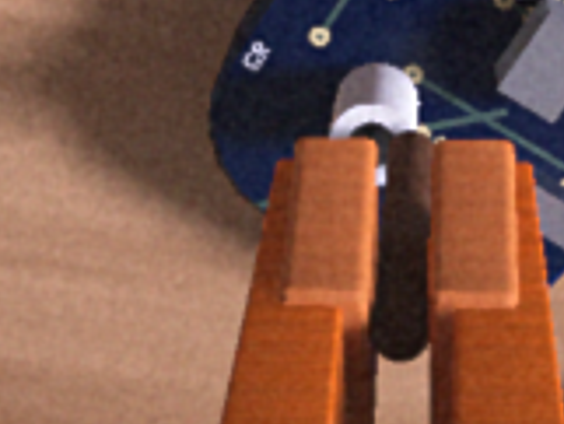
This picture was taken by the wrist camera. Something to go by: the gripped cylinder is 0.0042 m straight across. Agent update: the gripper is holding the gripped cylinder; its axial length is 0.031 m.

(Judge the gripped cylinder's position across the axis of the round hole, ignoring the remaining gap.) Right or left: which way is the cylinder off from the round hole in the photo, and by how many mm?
Right, 3.5 mm
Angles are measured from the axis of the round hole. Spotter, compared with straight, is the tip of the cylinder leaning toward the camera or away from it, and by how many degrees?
Toward the camera, 2°
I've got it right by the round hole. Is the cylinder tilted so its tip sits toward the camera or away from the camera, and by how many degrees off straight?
Tip toward the camera, 2°
